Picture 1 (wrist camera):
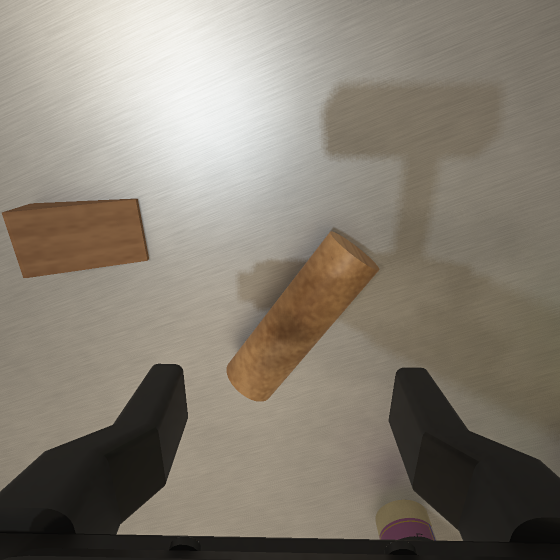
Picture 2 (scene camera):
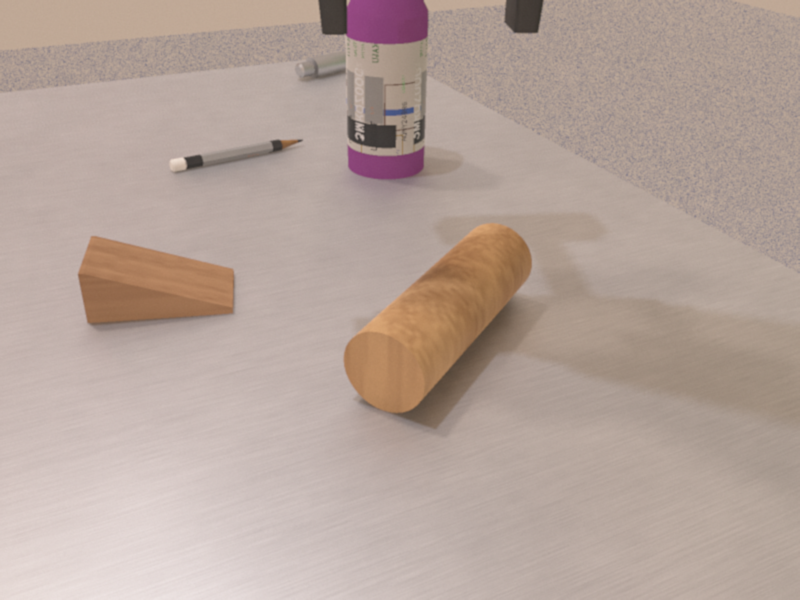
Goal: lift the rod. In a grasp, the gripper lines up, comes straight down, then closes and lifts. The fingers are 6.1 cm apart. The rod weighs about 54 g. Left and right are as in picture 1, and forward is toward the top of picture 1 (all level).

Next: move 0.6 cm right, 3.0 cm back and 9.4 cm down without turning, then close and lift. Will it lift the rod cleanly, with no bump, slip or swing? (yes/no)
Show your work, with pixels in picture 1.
Open fingertips: [242, 325] and [352, 327]
Their height above the table: 2.7 cm
Way in: clear.
The fingers overlap it by 0.6 cm from their tips.
They meet a corner or a slope.
That's too steep for friction to hold.
Answer: no

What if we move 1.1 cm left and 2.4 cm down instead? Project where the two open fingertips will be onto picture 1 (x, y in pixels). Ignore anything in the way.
[172, 349] and [344, 351]

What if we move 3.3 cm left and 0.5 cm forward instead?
[72, 378] and [281, 381]

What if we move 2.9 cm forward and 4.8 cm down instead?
[209, 250] and [367, 252]

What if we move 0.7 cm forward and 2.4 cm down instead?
[202, 332] and [377, 335]

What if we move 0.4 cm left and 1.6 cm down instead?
[186, 361] and [368, 364]

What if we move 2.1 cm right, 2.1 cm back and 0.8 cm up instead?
[257, 469] and [464, 473]

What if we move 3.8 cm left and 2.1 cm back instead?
[74, 446] and [265, 449]

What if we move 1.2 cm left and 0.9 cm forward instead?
[142, 368] and [354, 372]
